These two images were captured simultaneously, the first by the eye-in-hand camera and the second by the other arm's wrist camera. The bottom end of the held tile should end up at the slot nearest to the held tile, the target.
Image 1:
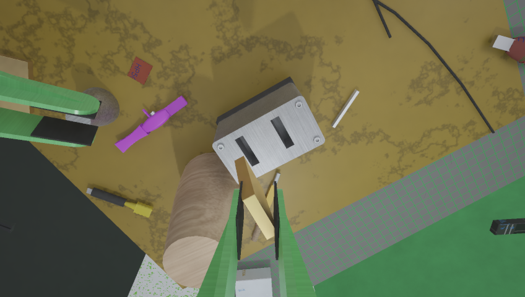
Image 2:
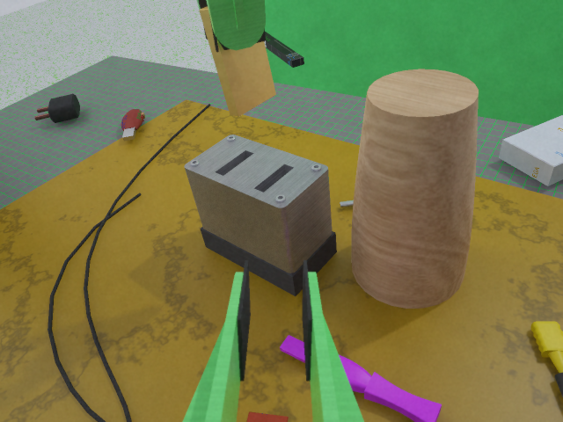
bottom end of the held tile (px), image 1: [248, 174]
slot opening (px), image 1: [247, 151]
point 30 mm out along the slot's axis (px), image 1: [247, 170]
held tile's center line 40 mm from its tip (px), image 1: [258, 210]
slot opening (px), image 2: [274, 177]
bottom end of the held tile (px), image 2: [253, 104]
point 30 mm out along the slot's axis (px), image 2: [266, 128]
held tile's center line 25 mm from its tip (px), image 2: [239, 51]
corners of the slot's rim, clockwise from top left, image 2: [253, 188], [284, 164], [294, 167], [263, 192]
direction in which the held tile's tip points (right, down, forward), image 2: [0.21, 0.80, 0.56]
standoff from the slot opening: 43.8 mm
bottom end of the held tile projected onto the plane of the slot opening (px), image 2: [266, 179]
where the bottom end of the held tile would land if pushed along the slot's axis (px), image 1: [248, 146]
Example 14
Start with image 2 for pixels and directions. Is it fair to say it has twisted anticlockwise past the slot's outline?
No
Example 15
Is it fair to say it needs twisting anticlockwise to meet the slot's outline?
Yes
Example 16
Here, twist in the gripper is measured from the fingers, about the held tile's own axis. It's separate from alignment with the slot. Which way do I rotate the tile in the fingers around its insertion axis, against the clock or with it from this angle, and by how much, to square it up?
With the clock, 26°
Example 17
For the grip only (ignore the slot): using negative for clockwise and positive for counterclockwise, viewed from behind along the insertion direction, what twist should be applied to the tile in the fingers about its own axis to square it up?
-26°
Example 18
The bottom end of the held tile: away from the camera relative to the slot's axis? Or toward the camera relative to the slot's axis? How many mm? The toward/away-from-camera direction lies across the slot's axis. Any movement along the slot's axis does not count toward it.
toward, 0.5 mm
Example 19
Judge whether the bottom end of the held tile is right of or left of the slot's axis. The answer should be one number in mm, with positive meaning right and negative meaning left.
-4.4
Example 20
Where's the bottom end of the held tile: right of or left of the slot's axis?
left
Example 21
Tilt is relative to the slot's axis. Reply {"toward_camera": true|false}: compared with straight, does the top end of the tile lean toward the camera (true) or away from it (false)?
{"toward_camera": false}
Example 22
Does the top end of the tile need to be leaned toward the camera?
Yes
